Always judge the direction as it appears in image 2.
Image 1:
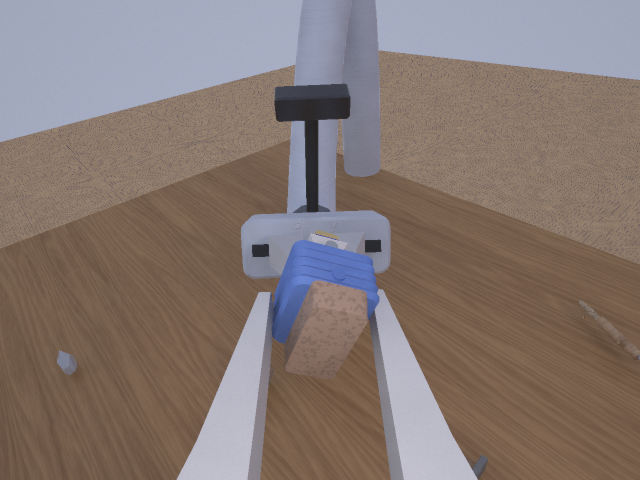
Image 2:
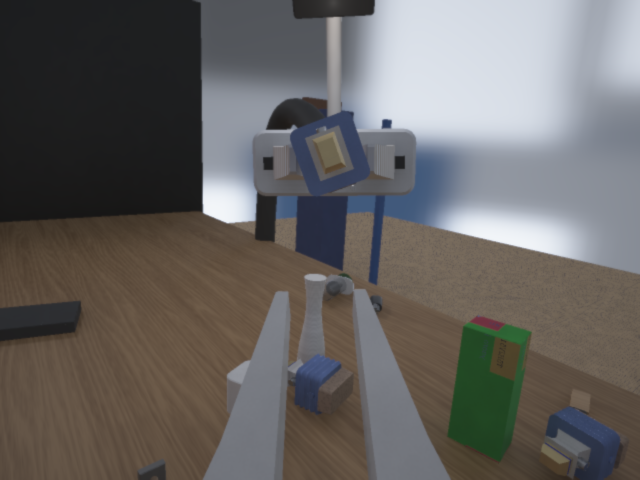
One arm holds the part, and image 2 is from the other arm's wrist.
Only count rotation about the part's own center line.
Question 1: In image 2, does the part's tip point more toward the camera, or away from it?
toward

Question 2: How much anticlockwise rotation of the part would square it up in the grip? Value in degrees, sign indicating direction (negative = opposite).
-20

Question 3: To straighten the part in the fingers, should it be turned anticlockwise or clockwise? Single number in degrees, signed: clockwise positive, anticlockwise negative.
20
